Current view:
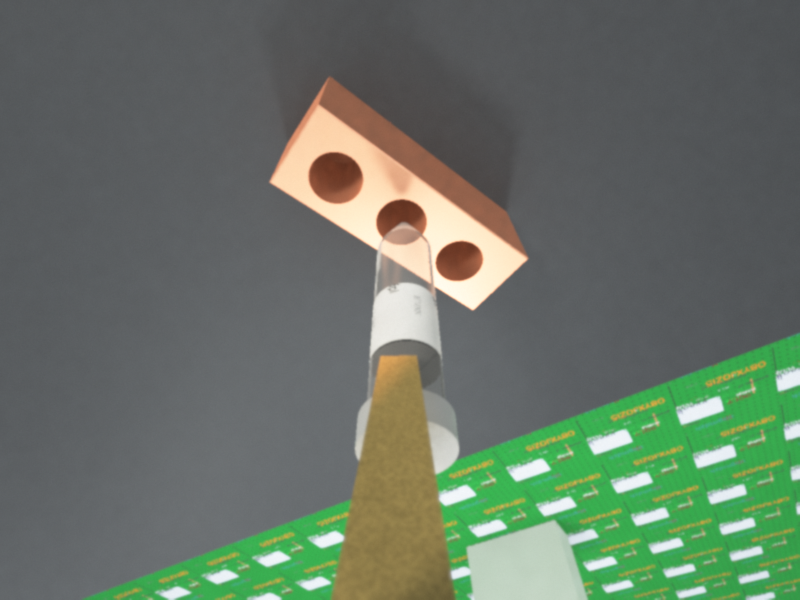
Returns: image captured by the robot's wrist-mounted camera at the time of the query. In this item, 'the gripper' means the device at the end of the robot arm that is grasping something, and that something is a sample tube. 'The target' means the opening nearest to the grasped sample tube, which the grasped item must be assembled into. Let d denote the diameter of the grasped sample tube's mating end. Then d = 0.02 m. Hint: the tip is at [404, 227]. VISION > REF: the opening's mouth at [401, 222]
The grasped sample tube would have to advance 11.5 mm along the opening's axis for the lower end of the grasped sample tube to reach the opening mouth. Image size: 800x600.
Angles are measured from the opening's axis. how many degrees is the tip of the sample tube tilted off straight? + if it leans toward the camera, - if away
+2°
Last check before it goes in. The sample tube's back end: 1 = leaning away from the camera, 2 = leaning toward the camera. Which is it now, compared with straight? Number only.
1
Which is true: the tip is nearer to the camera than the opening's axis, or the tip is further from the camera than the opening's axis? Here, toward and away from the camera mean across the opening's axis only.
nearer
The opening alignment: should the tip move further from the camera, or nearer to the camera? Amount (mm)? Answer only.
further, 3.8 mm
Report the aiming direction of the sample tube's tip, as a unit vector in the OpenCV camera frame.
[0.00, -0.62, 0.78]
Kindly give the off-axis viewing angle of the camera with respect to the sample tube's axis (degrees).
30°
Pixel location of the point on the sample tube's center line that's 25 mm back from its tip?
[404, 262]
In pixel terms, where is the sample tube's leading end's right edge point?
[410, 227]
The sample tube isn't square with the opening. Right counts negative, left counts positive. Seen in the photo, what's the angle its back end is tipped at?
2°
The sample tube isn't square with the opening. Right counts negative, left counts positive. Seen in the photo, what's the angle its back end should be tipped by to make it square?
-2°
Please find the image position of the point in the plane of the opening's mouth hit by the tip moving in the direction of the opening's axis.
[403, 214]
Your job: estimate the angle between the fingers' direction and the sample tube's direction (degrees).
0°
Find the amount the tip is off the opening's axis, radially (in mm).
3.9 mm
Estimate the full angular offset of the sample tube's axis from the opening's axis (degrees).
3°
